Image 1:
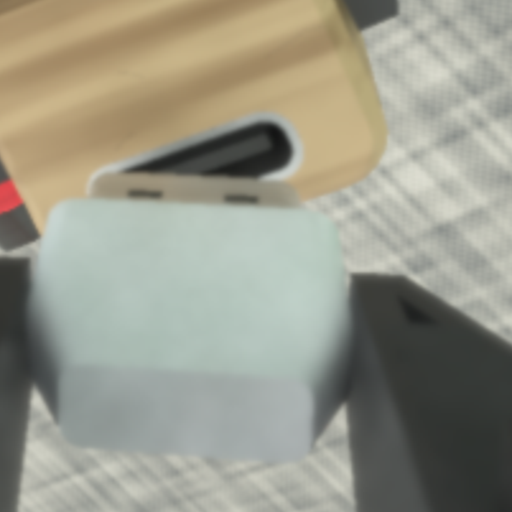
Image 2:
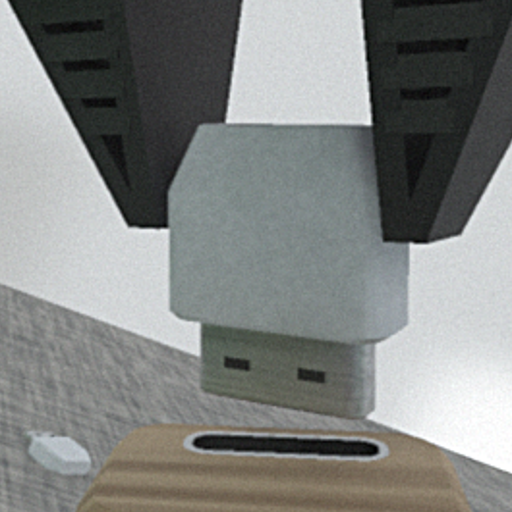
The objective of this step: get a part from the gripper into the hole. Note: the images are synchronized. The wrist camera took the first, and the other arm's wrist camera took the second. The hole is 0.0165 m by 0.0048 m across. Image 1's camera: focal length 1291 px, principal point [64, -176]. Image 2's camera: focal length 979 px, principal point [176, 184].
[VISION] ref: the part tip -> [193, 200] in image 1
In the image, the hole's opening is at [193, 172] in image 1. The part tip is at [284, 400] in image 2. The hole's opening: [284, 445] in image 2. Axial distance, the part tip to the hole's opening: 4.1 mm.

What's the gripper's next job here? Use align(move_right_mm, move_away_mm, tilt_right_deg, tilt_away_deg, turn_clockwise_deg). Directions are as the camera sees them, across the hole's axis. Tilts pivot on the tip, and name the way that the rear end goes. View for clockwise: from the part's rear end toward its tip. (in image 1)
align(0.0, 0.0, 1, 2, -24)
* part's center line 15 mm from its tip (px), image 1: [188, 317]
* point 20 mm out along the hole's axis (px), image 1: [190, 333]
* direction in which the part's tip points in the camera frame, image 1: [0.12, -0.24, 0.96]
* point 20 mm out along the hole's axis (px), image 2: [285, 222]
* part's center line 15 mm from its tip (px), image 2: [284, 232]
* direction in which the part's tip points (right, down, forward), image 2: [0.01, 1.00, 0.10]
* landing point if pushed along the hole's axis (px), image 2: [284, 445]
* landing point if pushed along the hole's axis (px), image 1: [194, 172]
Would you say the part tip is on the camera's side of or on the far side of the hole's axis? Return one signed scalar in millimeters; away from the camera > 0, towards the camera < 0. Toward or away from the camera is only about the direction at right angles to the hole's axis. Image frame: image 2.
0.0
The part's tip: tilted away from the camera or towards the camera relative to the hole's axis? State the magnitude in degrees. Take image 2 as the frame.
2.1 deg away
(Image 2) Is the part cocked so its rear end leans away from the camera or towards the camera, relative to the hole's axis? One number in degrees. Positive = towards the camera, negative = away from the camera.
2.1
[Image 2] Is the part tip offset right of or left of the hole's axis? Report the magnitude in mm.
0.0 mm
